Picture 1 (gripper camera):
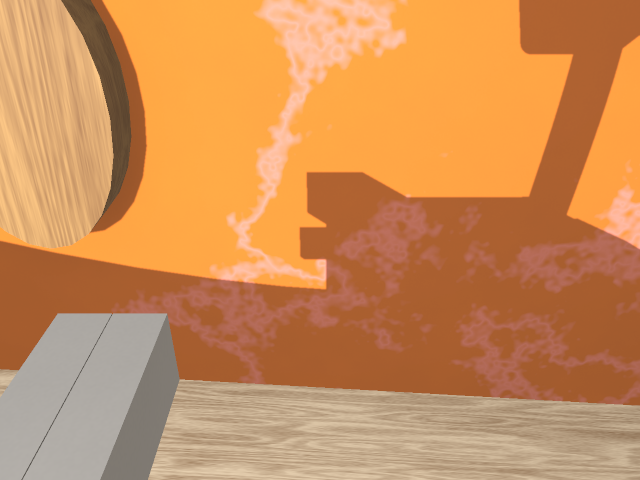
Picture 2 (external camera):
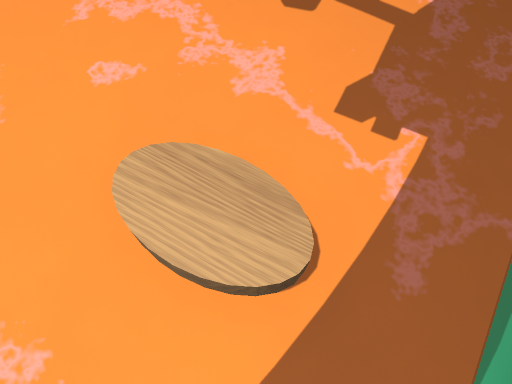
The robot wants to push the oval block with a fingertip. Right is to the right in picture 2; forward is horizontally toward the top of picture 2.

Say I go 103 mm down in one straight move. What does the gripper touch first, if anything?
Nothing
